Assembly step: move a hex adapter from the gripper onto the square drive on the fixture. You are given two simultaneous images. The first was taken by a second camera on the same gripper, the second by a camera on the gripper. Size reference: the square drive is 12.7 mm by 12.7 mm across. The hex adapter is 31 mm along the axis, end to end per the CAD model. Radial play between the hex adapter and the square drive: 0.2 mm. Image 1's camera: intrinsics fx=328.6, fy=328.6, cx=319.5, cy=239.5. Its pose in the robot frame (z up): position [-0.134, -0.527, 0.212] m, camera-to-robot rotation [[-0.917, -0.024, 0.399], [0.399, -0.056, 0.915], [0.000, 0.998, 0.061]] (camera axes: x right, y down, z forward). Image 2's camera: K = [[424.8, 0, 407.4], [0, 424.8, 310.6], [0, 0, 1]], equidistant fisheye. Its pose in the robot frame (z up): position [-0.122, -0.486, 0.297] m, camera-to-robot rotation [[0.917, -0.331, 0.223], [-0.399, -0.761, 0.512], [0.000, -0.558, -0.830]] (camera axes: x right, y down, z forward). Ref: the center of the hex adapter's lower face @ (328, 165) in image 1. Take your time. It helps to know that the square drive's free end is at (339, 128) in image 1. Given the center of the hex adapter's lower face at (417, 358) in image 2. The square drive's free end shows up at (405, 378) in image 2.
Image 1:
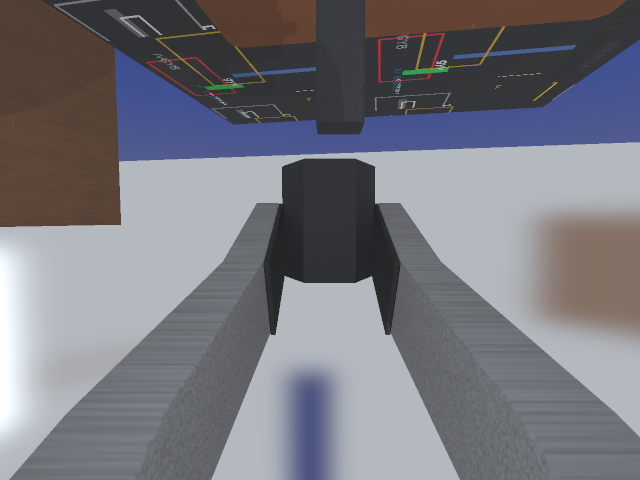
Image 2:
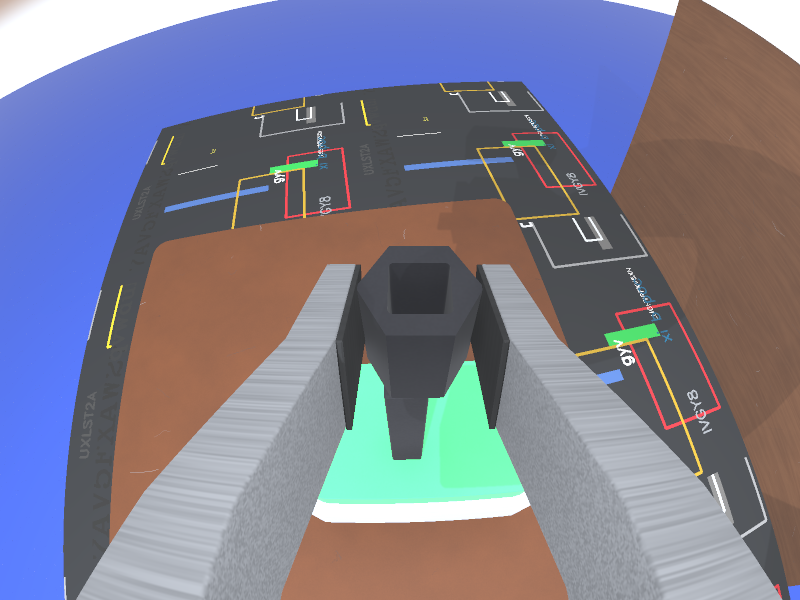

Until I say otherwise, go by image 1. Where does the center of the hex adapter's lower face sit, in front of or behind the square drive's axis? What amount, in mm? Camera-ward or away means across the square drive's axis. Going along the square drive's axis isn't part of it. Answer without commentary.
behind, 1 mm
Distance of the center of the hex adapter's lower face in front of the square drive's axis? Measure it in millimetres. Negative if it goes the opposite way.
-1
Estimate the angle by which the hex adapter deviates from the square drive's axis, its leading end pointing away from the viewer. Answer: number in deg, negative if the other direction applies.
0
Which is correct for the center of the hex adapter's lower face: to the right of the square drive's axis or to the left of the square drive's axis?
left
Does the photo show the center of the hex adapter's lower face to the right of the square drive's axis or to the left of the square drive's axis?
left
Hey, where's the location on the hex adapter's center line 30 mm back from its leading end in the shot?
(328, 270)
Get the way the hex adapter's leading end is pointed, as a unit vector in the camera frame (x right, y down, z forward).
[0.00, -1.00, -0.06]
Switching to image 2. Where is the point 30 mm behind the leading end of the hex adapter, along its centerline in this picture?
(419, 291)
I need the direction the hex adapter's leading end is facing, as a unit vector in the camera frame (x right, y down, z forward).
[0.00, 0.56, 0.83]
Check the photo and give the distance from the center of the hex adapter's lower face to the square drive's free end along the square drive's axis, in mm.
10 mm
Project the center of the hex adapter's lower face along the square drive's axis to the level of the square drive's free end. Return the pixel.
(416, 374)
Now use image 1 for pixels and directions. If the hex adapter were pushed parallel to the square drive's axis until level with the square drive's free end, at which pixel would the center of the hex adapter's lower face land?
(328, 129)
